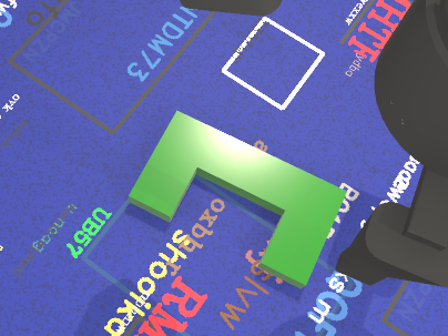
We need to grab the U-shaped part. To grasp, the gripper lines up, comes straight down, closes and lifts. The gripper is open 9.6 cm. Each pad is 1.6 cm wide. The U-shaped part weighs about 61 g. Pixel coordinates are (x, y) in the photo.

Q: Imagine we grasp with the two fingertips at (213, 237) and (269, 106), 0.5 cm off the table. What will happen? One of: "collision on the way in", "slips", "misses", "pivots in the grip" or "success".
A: success
